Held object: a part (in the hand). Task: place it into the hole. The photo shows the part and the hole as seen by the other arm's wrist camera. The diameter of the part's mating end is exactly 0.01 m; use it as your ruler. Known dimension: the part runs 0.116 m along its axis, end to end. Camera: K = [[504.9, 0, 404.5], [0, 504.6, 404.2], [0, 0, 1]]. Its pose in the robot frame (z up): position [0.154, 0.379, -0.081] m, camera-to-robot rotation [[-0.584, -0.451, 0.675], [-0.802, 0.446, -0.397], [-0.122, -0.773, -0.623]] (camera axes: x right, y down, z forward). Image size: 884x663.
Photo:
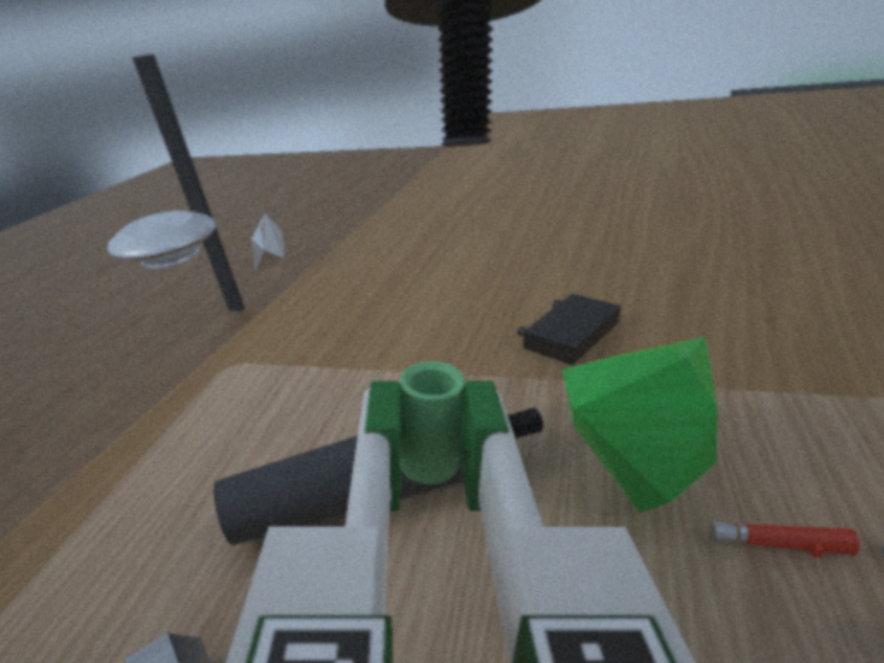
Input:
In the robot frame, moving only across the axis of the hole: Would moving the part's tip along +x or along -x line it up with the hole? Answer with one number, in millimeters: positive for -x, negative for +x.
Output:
3.8
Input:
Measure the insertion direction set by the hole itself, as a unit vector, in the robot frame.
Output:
[0.06, 0.10, -0.99]
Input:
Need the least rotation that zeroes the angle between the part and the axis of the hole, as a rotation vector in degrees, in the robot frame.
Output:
[-7, -15, -2]
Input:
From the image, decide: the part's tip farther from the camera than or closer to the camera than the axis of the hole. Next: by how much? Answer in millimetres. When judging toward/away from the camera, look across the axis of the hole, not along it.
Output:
8.9 mm farther
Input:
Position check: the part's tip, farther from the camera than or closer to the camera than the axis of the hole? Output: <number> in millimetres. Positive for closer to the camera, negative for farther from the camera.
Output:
-8.9
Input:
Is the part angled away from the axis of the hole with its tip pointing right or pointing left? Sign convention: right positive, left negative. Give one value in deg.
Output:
5
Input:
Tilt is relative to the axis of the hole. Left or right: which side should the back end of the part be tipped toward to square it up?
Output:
Right
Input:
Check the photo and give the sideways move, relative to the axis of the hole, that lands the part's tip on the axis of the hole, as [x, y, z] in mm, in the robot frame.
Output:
[-3.8, 9.2, 0.7]
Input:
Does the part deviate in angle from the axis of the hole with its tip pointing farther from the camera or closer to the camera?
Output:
closer
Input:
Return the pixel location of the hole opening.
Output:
(432, 378)
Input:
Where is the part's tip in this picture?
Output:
(466, 144)
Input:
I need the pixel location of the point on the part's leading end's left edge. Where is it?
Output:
(441, 146)
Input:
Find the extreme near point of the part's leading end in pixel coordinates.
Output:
(466, 142)
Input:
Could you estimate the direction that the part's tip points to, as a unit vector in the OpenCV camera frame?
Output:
[0.06, 0.92, 0.38]
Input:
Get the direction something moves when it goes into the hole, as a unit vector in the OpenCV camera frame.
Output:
[0.00, 0.78, 0.62]
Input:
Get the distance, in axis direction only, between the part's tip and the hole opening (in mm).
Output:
49.1
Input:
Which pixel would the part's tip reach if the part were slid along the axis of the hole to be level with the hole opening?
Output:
(451, 359)
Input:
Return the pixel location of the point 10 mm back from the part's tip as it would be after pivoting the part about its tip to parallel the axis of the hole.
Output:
(470, 82)
